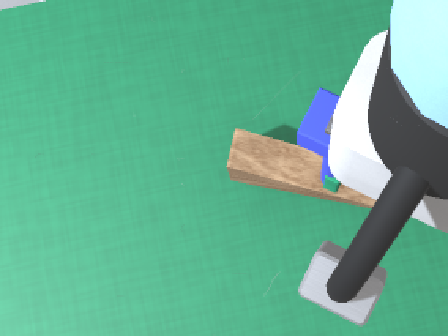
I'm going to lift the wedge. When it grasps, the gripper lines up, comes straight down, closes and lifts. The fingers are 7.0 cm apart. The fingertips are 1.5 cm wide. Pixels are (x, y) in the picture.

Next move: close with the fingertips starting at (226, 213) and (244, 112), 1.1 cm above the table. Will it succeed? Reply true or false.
true
